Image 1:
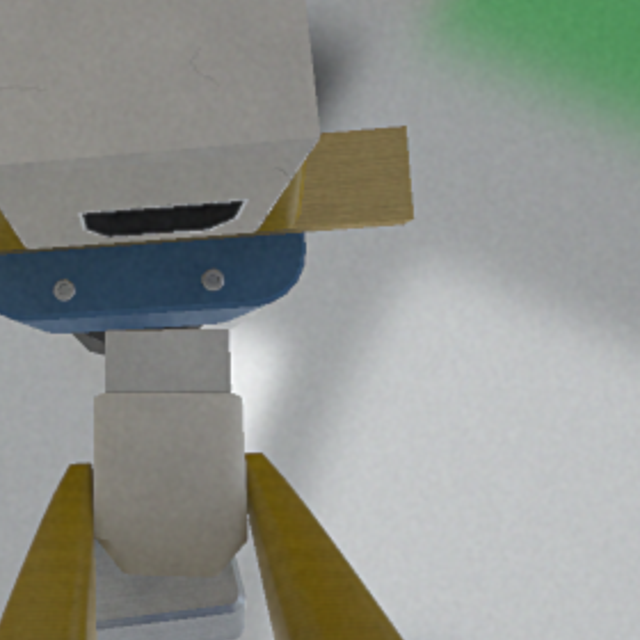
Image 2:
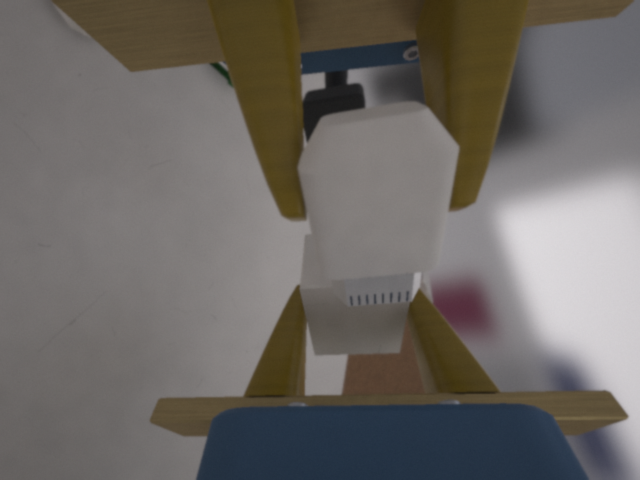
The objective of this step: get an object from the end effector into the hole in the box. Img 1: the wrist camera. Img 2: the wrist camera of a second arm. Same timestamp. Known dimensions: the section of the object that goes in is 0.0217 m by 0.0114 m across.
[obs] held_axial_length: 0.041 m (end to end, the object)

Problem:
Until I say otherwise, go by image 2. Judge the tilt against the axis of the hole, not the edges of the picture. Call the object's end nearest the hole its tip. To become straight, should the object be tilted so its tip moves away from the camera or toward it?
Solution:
It should be tilted so its tip moves away from the camera.
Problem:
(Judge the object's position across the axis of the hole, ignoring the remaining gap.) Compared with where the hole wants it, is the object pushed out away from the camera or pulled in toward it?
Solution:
Pulled in
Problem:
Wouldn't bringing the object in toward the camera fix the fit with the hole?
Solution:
No
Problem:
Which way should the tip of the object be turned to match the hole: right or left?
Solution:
Left
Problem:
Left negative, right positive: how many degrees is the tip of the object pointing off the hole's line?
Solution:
3°
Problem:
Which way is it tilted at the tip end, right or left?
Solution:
right
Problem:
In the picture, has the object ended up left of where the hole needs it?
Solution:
No
